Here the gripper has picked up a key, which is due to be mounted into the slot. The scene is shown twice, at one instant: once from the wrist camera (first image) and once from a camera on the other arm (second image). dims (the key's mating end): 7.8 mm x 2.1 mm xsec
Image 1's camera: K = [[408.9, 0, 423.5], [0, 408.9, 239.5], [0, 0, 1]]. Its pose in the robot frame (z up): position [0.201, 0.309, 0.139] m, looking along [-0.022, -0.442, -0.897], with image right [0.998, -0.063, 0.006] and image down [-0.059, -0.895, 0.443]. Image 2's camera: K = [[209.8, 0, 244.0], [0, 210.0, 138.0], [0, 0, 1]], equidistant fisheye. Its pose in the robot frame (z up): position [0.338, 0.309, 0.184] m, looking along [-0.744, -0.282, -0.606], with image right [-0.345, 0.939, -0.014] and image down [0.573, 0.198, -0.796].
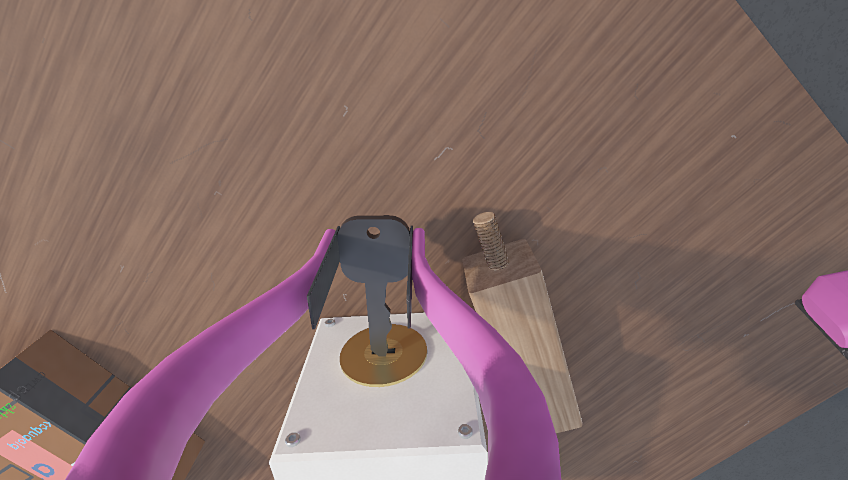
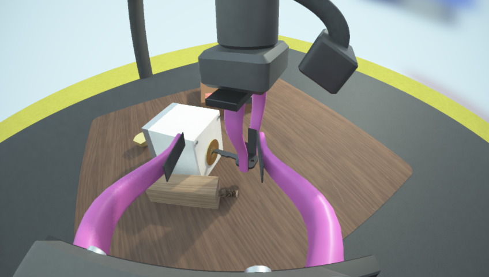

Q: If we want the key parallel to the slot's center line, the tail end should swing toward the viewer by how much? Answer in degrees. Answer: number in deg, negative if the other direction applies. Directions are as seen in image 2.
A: -2.1
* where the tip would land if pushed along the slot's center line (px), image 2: [212, 150]
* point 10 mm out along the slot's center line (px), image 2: [220, 154]
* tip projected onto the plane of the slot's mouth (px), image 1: [383, 356]
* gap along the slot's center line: 1.1 mm
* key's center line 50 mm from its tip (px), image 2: [254, 162]

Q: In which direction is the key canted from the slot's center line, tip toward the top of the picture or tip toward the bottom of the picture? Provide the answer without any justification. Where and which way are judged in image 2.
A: up
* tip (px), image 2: [213, 150]
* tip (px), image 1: [382, 354]
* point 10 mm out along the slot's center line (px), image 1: [380, 329]
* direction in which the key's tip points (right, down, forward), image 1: [0.01, 0.90, 0.44]

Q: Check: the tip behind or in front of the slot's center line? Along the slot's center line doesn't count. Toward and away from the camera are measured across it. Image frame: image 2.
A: in front

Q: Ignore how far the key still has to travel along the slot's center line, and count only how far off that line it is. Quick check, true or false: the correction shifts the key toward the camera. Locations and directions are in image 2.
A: False
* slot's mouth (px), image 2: [212, 152]
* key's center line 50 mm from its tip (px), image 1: [373, 225]
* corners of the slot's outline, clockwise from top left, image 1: [372, 349], [395, 348], [395, 353], [371, 354]
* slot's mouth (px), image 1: [383, 351]
